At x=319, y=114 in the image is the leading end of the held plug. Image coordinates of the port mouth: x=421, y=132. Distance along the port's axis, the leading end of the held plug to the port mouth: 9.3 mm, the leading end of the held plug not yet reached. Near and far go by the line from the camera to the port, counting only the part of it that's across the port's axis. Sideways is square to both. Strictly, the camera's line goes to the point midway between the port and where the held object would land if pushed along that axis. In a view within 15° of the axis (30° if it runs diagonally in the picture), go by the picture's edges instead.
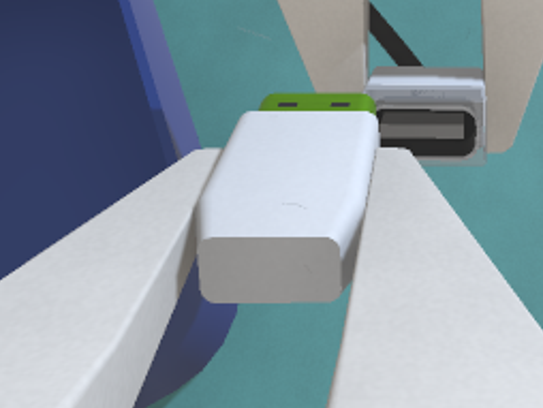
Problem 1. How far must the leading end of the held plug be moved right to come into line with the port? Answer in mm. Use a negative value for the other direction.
+16.5
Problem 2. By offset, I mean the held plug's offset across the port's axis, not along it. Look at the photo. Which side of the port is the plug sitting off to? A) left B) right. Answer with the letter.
A
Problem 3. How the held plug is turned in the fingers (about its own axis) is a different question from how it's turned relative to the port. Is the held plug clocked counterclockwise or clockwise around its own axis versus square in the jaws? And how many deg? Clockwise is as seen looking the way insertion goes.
0°
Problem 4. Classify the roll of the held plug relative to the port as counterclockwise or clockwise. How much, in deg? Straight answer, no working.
0°
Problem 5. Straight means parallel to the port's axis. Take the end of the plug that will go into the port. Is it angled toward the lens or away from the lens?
Toward the lens
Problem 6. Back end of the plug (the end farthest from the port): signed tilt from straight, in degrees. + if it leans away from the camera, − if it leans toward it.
12°
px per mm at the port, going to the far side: 6.0
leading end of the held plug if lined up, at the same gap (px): x=418, y=151
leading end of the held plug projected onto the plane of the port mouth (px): x=329, y=98
